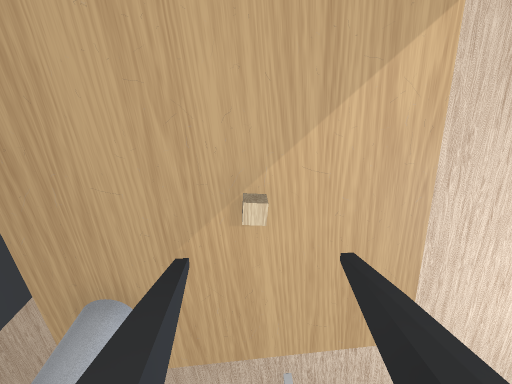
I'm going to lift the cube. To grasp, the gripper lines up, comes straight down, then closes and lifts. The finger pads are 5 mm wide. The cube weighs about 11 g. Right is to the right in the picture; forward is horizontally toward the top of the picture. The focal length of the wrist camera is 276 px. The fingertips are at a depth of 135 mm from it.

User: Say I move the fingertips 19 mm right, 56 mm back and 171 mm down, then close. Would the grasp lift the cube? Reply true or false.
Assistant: true
